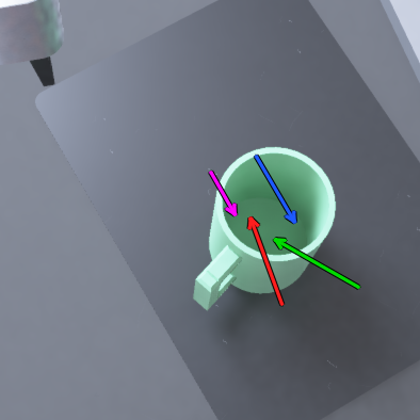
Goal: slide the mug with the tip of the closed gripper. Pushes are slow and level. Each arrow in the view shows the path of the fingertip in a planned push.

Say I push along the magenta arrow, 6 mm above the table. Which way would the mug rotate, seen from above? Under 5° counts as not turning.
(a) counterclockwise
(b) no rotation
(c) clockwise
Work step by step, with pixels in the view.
The push goes from (211, 172) to (234, 214).
In the view, it goes mostly down.
The center of mass is at (259, 234). Projected to the push's height, it's at (254, 247).
The push's line passes through the center of mass.
Pushing down, through the center of mass, slides it with almost no turn.
Answer: b
